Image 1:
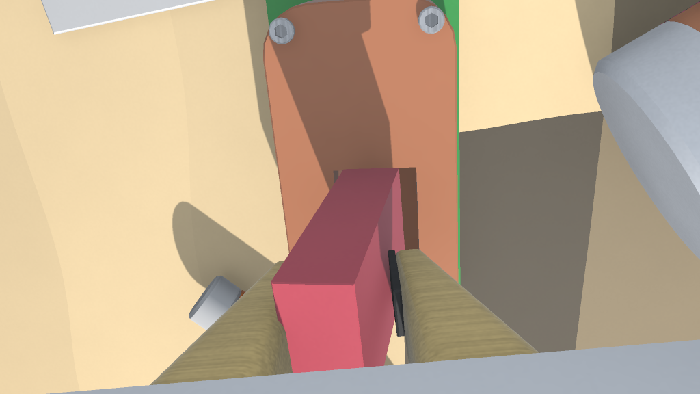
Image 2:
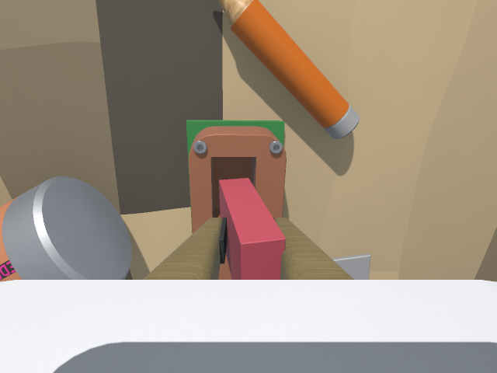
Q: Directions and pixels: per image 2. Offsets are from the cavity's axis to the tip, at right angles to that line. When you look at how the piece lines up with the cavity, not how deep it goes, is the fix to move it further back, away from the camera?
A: No
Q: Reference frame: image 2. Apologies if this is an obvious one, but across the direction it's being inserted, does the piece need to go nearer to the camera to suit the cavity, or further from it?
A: nearer
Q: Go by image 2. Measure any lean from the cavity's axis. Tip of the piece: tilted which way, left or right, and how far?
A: 7° to the left
